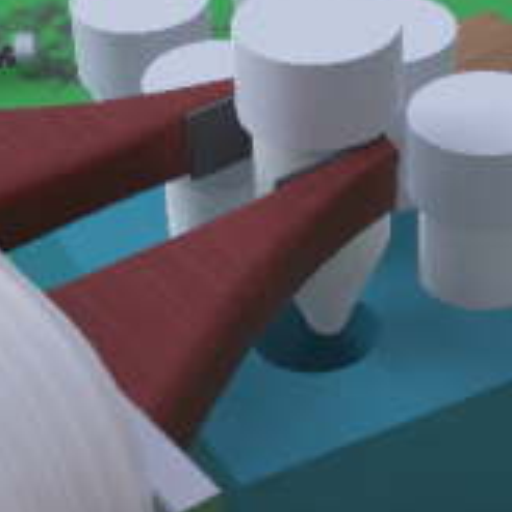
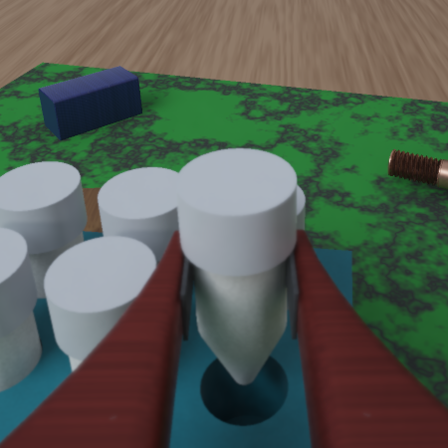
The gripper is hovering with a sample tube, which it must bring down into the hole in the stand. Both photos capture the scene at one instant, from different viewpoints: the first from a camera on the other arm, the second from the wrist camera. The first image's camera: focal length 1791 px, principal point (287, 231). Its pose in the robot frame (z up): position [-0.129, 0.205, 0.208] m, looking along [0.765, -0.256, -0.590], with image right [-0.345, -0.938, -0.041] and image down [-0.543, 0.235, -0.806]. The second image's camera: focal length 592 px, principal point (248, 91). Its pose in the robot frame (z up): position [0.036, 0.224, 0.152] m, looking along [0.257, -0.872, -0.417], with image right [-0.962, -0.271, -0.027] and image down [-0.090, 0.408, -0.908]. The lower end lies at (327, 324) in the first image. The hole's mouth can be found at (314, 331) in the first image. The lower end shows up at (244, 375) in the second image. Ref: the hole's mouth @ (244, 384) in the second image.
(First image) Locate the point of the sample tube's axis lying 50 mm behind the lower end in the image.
(316, 34)
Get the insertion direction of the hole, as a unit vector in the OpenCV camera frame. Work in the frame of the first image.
[0.04, 0.81, 0.59]
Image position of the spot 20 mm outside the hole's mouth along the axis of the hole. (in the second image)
(241, 317)
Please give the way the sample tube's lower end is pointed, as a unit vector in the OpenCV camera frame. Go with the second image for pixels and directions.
[0.03, 0.91, 0.42]
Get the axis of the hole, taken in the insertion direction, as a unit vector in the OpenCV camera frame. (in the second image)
[0.03, 0.91, 0.42]
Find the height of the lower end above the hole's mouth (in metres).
0.000 m
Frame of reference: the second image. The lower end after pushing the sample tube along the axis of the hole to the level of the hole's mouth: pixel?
(244, 376)
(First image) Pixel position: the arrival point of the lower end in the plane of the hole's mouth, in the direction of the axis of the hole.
(327, 325)
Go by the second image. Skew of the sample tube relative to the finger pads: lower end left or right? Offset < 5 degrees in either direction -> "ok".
ok
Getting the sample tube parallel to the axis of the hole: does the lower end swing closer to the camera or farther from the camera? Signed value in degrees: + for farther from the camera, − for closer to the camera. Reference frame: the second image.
0
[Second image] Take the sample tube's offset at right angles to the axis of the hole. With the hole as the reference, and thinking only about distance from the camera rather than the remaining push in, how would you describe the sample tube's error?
Further from the camera than the target
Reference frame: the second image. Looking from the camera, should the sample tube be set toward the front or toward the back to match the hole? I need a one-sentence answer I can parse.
It should be set toward the front.
